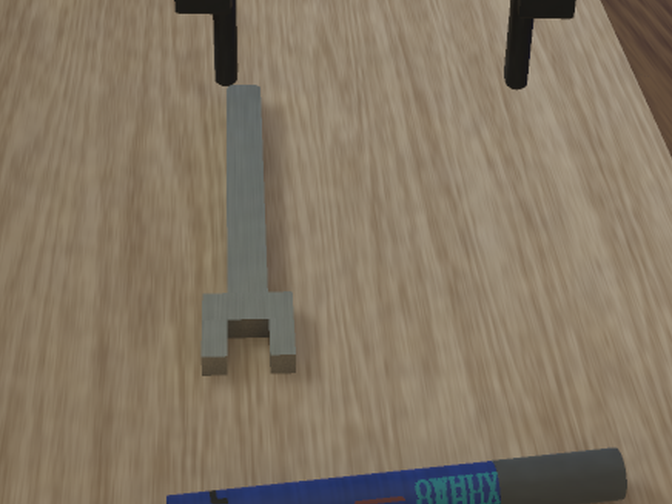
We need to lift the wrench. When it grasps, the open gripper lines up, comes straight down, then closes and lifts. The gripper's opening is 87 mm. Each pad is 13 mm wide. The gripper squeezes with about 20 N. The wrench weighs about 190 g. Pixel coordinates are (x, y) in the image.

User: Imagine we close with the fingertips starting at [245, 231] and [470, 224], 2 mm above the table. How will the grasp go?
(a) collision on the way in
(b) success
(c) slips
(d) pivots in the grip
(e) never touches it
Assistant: a
